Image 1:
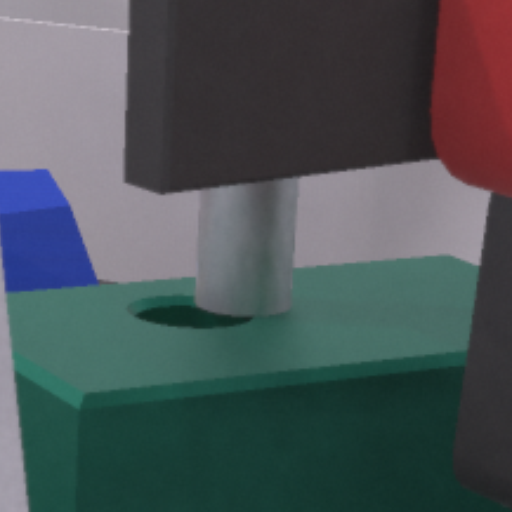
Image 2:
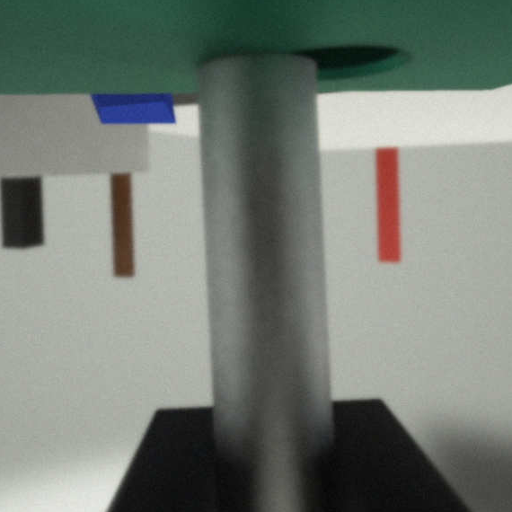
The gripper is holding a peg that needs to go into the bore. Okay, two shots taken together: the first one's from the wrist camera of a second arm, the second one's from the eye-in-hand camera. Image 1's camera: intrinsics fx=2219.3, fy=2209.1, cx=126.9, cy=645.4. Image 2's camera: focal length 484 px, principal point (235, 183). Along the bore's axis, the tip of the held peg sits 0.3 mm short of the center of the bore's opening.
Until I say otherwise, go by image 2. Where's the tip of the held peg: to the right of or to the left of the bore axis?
Left

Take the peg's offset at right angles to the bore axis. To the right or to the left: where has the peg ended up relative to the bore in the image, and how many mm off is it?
To the left, 7.6 mm

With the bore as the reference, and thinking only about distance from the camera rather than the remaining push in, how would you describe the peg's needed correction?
Further from the camera

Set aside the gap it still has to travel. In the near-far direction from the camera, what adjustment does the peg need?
Move it farther from the camera.

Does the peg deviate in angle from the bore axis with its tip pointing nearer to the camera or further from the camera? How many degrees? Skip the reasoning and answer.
0°

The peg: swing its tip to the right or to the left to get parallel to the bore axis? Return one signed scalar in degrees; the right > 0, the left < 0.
1

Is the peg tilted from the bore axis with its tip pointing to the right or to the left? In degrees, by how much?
1° left
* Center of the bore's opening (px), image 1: (190, 311)
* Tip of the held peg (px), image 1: (242, 303)
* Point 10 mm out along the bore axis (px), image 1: (195, 231)
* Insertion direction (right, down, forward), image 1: [-0.04, 0.92, 0.39]
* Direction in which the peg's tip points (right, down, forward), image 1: [-0.03, 0.91, 0.41]
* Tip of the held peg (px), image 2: (255, 69)
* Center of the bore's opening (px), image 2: (330, 65)
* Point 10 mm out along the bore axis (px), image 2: (333, 163)
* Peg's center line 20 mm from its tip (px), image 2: (265, 266)
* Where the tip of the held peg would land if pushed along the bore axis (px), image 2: (255, 67)
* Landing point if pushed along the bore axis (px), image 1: (242, 305)
